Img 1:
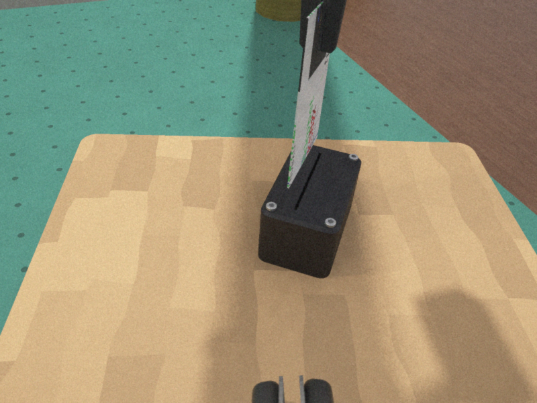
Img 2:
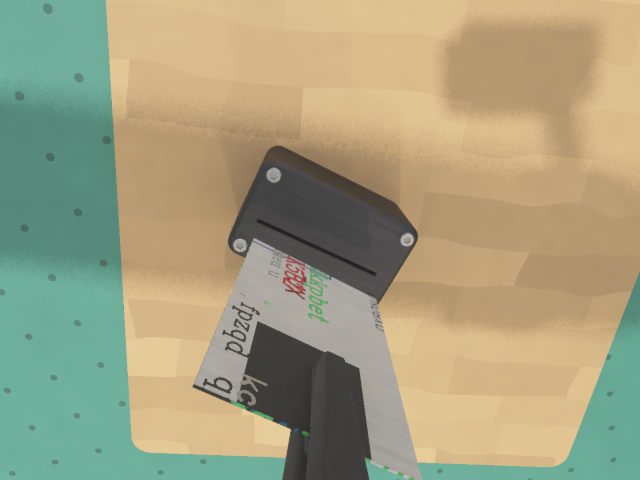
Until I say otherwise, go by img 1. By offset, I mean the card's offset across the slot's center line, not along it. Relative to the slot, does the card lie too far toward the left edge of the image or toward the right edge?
It lies too far toward the left edge.
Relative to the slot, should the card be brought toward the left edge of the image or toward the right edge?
It should be brought toward the right edge.
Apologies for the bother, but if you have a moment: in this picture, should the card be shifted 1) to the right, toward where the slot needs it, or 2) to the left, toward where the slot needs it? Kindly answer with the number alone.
1
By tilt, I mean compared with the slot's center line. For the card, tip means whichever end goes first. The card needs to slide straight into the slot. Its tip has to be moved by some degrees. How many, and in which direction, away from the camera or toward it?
3 degrees, away from the camera.
